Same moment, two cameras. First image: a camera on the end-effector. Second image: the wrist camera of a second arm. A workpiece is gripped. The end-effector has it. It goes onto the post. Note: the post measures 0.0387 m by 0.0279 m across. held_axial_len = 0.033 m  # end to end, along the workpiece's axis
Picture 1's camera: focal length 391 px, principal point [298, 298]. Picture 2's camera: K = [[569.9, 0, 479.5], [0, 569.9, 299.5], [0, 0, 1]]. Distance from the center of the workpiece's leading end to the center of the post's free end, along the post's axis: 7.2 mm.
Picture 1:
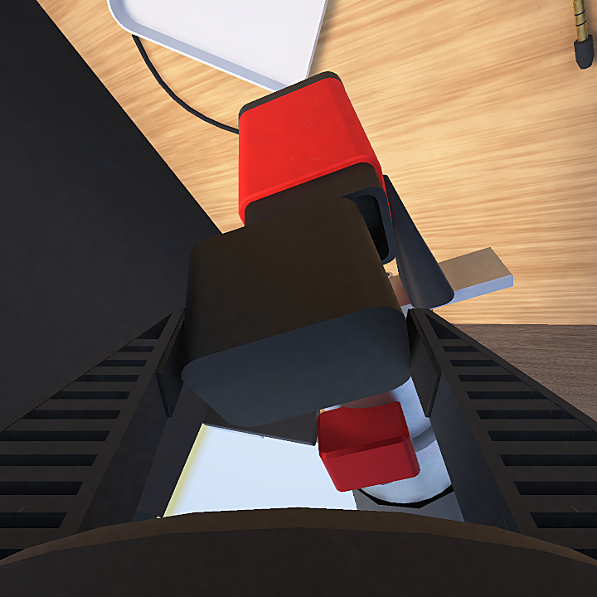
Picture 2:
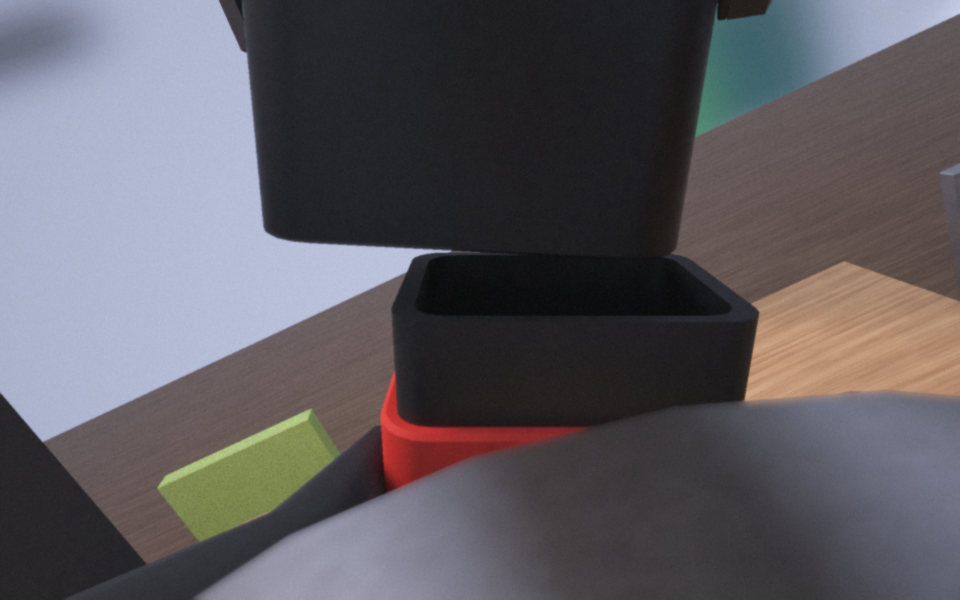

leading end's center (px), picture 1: [285, 266]
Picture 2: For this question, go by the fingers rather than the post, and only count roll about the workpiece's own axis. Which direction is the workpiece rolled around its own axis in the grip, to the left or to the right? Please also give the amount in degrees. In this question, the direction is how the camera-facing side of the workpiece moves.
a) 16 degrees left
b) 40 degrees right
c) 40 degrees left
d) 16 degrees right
d
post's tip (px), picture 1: [324, 247]
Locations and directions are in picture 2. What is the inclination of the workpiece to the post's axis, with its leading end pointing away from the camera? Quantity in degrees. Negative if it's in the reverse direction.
1
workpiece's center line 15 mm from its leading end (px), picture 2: [478, 87]
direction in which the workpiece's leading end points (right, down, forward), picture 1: [-0.14, -0.74, 0.66]
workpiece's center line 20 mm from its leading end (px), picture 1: [296, 326]
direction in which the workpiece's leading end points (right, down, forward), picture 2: [-0.04, 0.94, 0.35]
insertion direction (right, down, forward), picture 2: [0.00, 0.95, 0.33]
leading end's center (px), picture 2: [474, 216]
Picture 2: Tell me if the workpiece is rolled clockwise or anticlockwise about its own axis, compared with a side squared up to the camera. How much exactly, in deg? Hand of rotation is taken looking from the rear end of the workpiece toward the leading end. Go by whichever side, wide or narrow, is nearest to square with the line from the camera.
clockwise, 3 degrees
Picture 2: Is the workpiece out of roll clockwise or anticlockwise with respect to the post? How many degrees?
clockwise, 3 degrees
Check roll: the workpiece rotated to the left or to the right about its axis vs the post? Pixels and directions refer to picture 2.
left
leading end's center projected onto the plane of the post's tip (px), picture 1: [283, 249]
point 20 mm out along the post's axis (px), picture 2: [569, 107]
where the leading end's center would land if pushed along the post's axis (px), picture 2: [474, 271]
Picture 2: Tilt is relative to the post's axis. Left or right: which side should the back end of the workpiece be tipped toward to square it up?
Left
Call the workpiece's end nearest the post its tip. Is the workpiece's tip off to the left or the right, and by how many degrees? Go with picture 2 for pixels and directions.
The left, 2°
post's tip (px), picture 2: [561, 280]
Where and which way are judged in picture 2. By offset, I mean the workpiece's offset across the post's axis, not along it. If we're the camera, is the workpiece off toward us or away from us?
away from us
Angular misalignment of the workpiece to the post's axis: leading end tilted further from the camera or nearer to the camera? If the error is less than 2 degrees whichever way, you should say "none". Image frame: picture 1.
none
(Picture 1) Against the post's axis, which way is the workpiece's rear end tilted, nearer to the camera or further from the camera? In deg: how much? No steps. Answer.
further, 1 degree
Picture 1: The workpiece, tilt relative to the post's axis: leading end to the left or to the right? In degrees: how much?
left, 3 degrees
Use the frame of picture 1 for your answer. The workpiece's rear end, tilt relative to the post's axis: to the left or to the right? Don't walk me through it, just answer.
right
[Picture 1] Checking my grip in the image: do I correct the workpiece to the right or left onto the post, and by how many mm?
Right, 11.2 mm
